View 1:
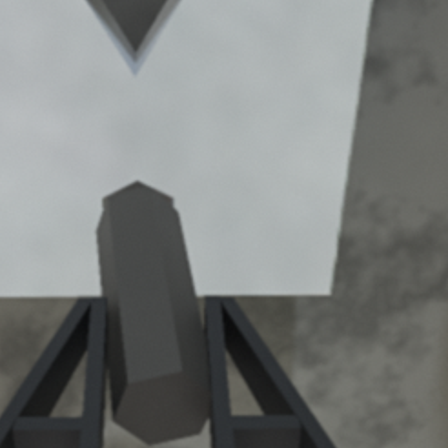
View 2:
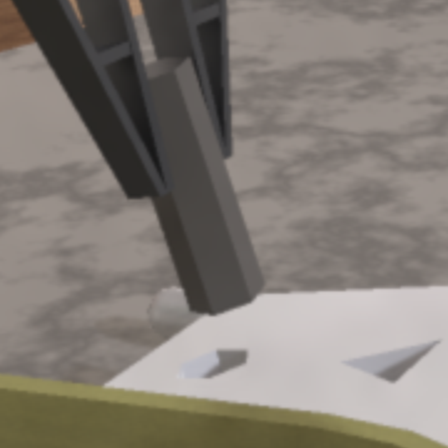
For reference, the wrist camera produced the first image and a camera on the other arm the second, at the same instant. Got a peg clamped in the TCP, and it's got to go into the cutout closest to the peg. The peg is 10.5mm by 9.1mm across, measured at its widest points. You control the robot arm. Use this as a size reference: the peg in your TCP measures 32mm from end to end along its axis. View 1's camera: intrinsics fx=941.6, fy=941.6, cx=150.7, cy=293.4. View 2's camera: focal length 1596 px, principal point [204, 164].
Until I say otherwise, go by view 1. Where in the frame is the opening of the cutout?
[138, 215]
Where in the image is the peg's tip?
[137, 221]
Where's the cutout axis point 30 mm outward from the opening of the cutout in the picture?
[135, 370]
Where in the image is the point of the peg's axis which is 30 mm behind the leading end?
[162, 394]
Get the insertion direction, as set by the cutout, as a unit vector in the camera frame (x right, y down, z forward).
[0.00, -0.63, 0.78]
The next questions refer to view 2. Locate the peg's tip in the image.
[227, 298]
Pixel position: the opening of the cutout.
[213, 363]
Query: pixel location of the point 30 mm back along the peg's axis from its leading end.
[155, 85]
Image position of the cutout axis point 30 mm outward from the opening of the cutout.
[155, 151]
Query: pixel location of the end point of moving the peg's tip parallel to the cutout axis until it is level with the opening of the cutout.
[245, 363]
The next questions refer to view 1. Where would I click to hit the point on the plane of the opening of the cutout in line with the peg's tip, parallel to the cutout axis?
[137, 181]
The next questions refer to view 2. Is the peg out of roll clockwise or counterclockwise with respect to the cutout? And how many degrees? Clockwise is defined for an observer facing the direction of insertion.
clockwise, 18°
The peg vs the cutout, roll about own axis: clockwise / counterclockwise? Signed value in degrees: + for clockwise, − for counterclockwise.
18
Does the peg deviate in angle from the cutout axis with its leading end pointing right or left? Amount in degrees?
right, 4°
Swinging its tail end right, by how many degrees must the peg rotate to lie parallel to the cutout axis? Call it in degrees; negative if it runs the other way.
4
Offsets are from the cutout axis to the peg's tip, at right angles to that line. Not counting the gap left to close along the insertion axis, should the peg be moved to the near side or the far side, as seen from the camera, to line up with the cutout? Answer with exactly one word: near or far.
far
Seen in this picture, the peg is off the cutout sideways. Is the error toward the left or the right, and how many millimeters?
Toward the right, 4.1 mm
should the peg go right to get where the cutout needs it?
no
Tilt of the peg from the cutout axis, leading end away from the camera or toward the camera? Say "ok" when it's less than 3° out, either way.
away
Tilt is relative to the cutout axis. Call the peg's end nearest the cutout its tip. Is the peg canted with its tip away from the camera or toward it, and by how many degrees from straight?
Tip away from the camera, 4°
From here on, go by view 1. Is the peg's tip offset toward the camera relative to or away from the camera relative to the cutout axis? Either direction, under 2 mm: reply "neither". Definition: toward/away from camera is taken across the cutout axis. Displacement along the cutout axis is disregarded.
toward
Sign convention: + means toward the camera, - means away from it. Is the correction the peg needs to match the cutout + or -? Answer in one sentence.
The correction is -.
